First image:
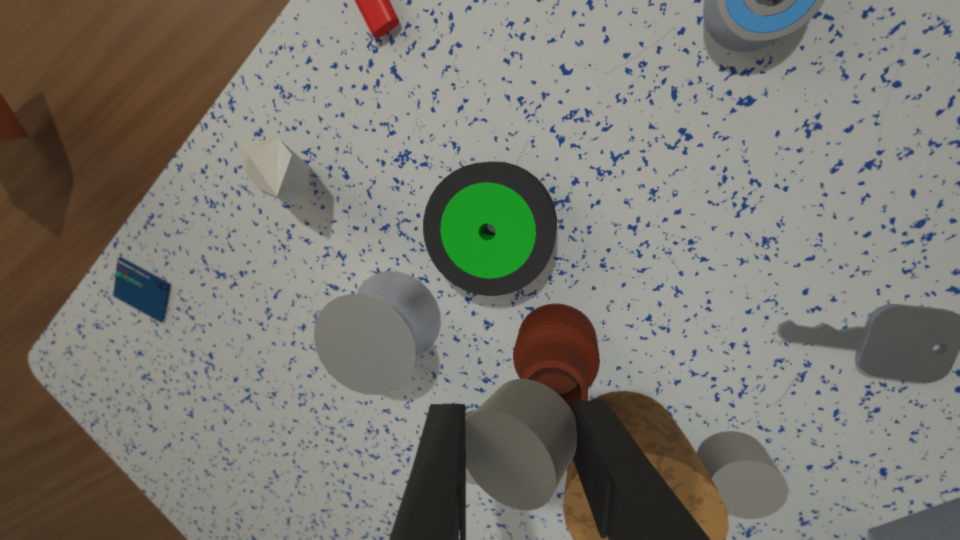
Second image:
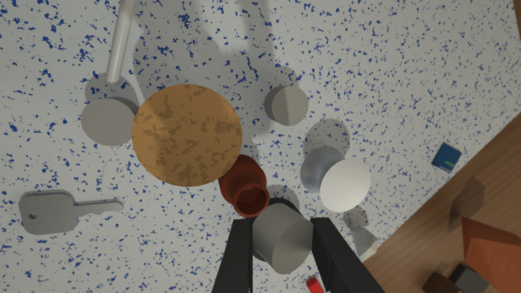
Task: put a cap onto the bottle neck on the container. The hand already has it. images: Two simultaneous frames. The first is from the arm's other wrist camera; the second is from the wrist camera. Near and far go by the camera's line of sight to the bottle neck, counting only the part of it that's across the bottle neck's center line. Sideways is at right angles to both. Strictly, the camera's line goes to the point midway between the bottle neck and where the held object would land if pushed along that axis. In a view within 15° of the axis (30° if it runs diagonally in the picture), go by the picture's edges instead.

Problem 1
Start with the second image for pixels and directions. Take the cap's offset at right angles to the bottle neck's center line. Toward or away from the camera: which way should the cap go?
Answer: Toward the camera

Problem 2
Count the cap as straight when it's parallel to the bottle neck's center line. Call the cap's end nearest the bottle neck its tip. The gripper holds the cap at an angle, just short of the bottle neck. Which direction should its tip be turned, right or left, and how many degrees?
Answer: Right, 17 degrees

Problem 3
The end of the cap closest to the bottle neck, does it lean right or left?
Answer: It leans left.

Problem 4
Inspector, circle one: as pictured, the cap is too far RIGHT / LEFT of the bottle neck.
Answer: Right

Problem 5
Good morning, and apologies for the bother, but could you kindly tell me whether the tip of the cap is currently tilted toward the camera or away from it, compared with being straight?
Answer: Toward
